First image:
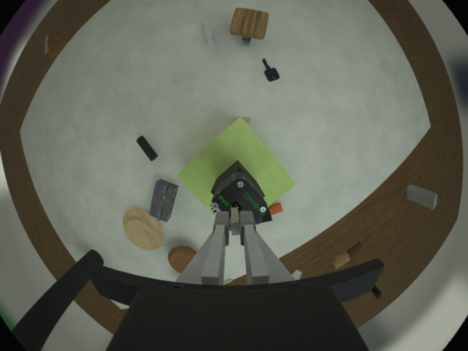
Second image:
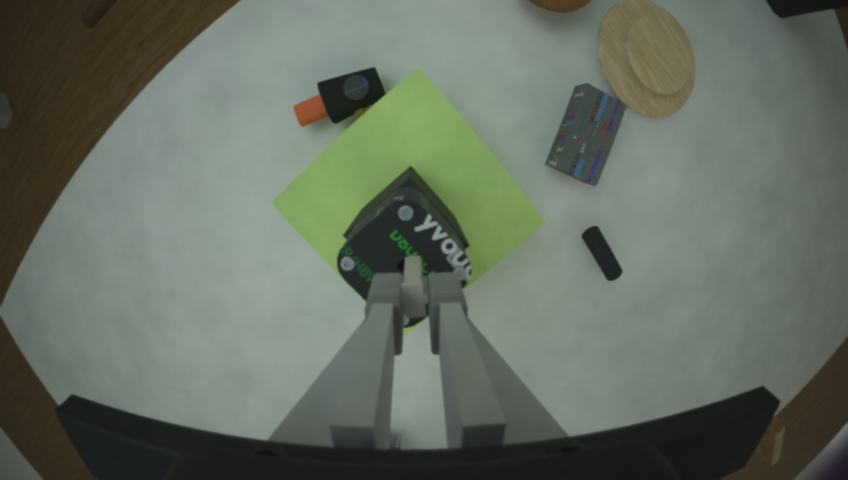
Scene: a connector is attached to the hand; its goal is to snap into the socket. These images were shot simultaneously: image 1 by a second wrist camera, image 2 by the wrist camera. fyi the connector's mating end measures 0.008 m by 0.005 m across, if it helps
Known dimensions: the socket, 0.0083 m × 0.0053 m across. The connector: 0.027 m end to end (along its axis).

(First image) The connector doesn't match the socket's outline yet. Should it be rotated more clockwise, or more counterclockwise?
It should be rotated more counterclockwise.
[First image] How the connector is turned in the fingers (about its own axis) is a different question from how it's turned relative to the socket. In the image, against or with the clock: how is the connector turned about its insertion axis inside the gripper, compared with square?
against the clock
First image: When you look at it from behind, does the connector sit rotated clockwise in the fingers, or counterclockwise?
counterclockwise
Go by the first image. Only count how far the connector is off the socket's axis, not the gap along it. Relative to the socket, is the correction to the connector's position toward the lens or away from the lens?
Toward the lens
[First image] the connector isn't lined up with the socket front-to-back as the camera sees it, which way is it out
back, away from the camera
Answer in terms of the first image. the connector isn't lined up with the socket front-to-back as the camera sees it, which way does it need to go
forward, toward the camera
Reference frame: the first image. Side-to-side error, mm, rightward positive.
-1.7 mm
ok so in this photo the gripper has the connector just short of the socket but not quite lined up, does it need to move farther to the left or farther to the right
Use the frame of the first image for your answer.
farther to the right
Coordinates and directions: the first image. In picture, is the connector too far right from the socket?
No
